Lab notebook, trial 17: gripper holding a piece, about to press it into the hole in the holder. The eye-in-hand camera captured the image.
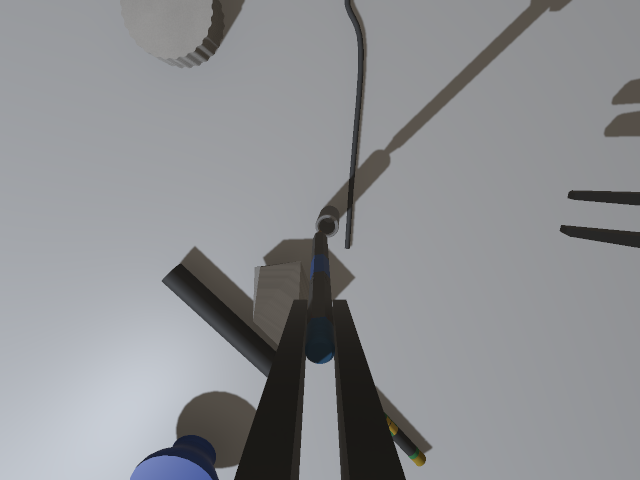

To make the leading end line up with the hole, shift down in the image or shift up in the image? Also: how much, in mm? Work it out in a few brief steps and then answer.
Leading end at (319, 230), hole at (327, 226)
Gap along the axis ≈ 0.2 mm
Pushed straight in, it lands at (320, 230)
Its miss has a component of 4.6 px down in the image
Scale that way ≈ 1.57 px/mm
Offset = 4.6 / 1.57 = 2.9 mm
So: up, 2.9 mm
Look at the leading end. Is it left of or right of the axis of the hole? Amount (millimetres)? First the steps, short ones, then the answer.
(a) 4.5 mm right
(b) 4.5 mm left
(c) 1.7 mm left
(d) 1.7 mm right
Leading end at (319, 230), hole at (327, 226)
Gap along the axis ≈ 0.2 mm
Pushed straight in, it lands at (320, 230)
Its miss has a component of 7.1 px left
Scale that way ≈ 1.59 px/mm
Offset = 7.1 / 1.59 = 4.5 mm
So: b
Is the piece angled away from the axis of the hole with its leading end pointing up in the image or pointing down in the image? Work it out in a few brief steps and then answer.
Leading end at (319, 230)
50 mm back along its center line: (319, 257)
If it were straight, that would be at (313, 250)
The difference has a component of 6.6 px down in the image
At about 1.98 px/mm, that's 6.6 / 1.98 = 3.3 mm
Its rear end leans asin(3.3 / 50) = 4° that way, so its leading end points up in the image
So: up
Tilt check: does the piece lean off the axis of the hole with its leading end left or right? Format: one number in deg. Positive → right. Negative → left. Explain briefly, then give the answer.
Leading end at (319, 230)
50 mm back along its center line: (319, 257)
If it were straight, that would be at (313, 250)
The difference has a component of 6.3 px right
At about 2.04 px/mm, that's 6.3 / 2.04 = 3.1 mm
Its rear end leans asin(3.1 / 50) = 4° that way, so its leading end points left
So: -4
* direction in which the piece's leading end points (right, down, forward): [0.00, -0.28, 0.96]
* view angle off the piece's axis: 15°
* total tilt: 5°
